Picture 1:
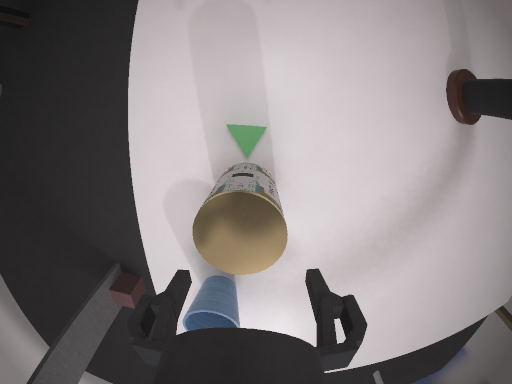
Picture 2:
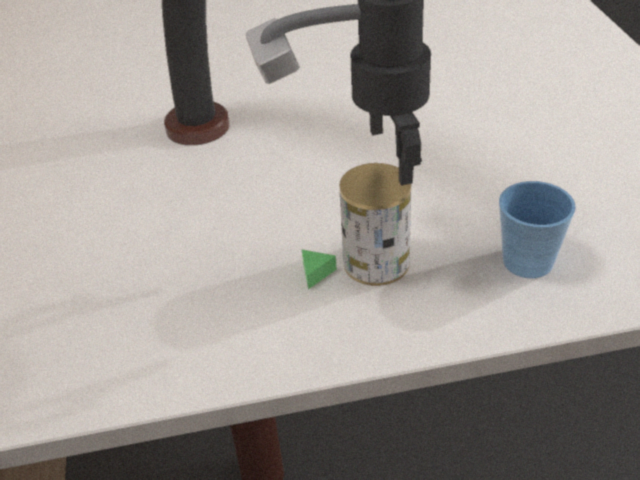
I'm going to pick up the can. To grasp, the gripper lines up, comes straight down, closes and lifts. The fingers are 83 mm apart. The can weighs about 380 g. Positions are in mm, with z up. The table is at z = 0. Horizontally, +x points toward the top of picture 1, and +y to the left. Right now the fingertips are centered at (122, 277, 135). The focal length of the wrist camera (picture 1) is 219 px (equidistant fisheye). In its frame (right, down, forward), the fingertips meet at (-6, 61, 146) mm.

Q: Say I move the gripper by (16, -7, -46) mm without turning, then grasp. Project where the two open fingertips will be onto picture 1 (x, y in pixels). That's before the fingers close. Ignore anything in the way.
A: (209, 228) and (305, 226)

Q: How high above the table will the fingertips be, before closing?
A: 89 mm

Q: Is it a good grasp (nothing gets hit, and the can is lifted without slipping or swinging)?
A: No
